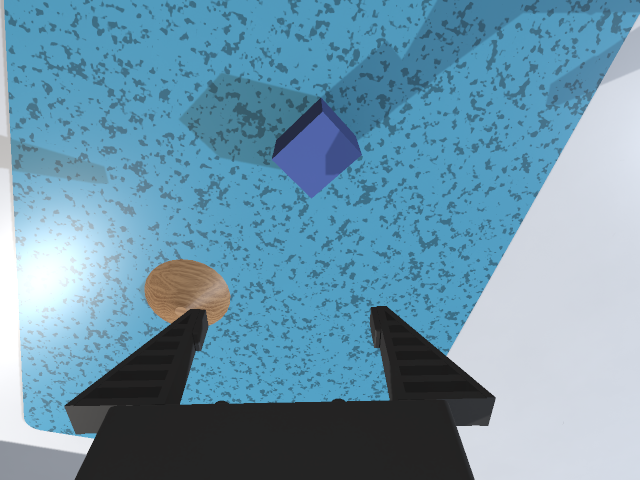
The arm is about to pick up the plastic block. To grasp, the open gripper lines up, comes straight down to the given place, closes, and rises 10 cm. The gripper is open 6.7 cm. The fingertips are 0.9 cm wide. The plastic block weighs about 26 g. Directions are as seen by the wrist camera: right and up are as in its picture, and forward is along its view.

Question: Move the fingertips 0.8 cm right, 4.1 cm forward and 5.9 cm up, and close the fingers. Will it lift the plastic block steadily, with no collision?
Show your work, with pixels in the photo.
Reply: Open fingertips: (243, 187) and (376, 185)
Their height above the table: 2.5 cm
Way in: clear.
The fingers overlap it by 0.7 cm from their tips.
They meet a corner or a slope.
That's too steep for friction to hold.
Answer: No.
